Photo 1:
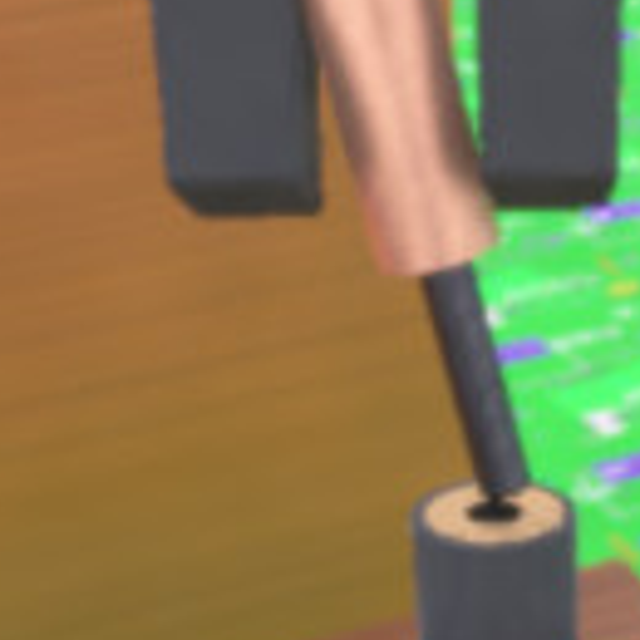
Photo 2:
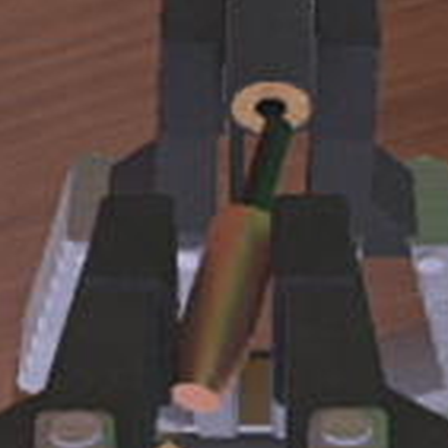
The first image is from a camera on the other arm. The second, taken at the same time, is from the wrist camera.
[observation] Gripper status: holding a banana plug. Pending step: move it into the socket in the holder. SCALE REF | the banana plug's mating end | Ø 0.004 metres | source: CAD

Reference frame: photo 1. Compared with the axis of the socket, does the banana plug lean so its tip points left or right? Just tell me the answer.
right
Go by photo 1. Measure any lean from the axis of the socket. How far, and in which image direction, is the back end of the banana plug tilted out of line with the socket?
13° to the left
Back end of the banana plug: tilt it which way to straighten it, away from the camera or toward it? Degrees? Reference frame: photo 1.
Toward the camera, 3°
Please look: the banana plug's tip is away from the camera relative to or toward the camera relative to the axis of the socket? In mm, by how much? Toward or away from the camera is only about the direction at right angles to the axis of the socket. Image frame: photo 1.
0.8 mm toward
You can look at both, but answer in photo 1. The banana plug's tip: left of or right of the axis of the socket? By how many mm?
1.0 mm right
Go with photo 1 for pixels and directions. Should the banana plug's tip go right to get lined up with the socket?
no
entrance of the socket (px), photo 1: (494, 512)
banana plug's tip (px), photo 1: (507, 492)
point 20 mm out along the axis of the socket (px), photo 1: (484, 244)
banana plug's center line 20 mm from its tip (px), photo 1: (432, 223)
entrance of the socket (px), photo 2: (270, 107)
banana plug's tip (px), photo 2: (279, 123)
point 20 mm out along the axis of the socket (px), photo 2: (272, 233)
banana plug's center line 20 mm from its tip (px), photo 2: (243, 241)
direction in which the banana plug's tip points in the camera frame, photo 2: [0.21, -0.77, 0.60]
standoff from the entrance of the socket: 1.9 mm
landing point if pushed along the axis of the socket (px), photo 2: (278, 111)
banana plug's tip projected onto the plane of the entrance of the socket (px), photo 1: (508, 517)
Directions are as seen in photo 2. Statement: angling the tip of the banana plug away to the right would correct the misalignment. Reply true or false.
false
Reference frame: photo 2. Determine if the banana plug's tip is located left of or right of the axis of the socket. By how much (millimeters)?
1.0 mm right
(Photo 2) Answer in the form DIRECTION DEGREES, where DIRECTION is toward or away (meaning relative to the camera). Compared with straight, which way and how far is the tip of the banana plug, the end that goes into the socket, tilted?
away 4
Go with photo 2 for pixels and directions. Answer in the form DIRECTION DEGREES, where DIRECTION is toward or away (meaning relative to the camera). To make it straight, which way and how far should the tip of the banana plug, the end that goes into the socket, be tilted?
toward 4
